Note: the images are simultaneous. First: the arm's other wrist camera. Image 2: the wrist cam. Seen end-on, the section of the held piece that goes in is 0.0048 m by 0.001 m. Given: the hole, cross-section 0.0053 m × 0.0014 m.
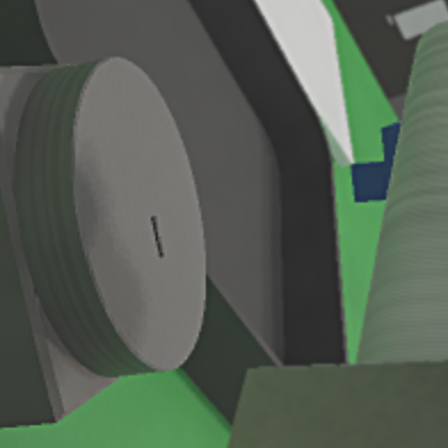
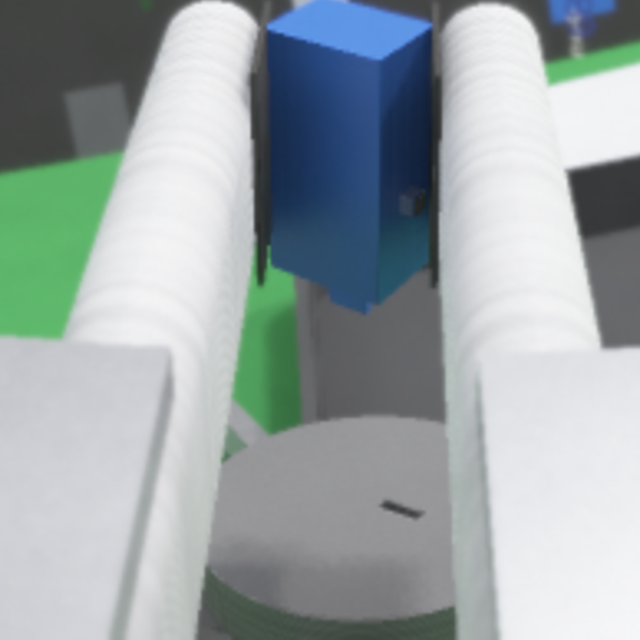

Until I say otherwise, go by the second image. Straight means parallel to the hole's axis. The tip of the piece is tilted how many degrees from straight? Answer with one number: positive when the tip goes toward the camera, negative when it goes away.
-6°
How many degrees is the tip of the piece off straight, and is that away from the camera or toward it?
6°, away from the camera
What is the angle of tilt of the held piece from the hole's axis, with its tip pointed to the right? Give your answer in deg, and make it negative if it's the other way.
-2
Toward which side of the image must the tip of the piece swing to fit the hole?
Right
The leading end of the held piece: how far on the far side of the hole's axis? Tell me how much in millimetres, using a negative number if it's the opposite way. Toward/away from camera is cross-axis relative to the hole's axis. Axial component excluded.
-1.5
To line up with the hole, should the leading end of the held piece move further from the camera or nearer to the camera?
Further
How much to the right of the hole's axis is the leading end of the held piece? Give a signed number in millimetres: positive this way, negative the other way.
-4.4
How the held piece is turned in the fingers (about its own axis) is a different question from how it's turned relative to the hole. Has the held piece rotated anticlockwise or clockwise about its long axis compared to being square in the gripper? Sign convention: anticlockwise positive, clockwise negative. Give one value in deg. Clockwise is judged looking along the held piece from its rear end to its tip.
-32
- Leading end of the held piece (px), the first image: (353, 183)
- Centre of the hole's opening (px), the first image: (157, 236)
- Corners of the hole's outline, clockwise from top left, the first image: (151, 217), (155, 215), (163, 254), (160, 256)
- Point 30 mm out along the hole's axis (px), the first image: (376, 198)
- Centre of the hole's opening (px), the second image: (401, 508)
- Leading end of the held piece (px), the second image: (350, 306)
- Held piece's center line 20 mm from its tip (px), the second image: (349, 142)
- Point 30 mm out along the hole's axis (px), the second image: (390, 284)
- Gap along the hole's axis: 28.3 mm
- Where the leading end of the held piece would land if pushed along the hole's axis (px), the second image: (362, 518)
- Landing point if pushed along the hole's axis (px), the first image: (142, 219)
